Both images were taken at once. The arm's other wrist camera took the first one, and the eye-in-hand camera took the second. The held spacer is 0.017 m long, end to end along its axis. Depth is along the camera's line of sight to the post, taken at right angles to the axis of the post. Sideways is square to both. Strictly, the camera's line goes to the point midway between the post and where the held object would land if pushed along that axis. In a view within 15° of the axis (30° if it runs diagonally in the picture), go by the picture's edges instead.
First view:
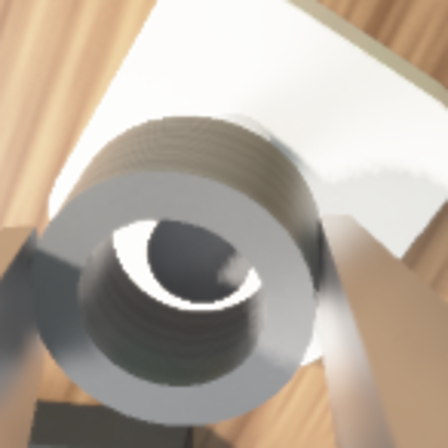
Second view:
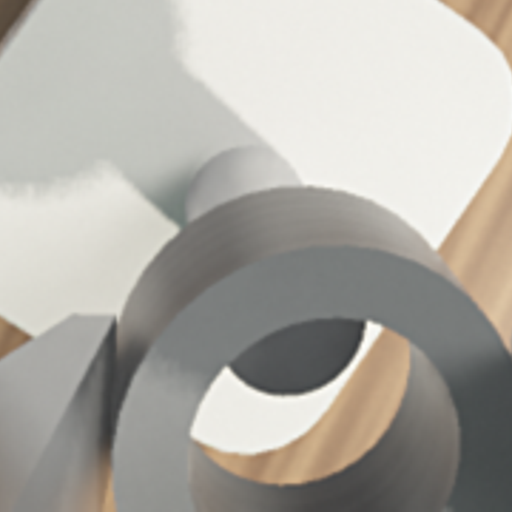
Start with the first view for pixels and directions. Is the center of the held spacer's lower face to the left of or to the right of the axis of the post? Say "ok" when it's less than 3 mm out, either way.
ok

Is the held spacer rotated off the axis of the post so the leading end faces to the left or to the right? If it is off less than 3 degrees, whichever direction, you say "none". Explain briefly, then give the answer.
Leading end at (195, 237)
10 mm back along its center line: (182, 274)
If it were straight, that would be at (181, 274)
The difference has a component of 0.4 px to the right
At about 8.95 px/mm, that's 0.4 / 8.95 = 0.0 mm
Its back end leans asin(0.0 / 10) = 0° that way
So: none

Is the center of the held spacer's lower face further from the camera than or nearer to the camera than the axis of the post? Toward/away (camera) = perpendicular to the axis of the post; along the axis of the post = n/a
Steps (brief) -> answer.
The first view: leading end at (195, 237), post at (198, 257)
The second view: leading end at (292, 365), post at (291, 320)
Let g be the gap along the axis, d the offset away from the first view's camera, and s the offset to the right in the first view
s ≈ -1.2 mm
In the first view it looks -2.2 mm out along the axis: 0.46 g + 0.89 d + 0.01 s = -2.2
In the second view it looks 3.4 mm out along the axis: 0.36 g - 0.67 d - 0.65 s = 3.4
Solving: g = 1.4 mm, d = -3.2 mm
So: Nearer
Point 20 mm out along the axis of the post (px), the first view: (171, 339)
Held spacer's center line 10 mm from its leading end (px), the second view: (310, 413)
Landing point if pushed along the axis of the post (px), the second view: (290, 359)
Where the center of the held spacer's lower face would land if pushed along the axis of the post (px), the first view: (196, 232)
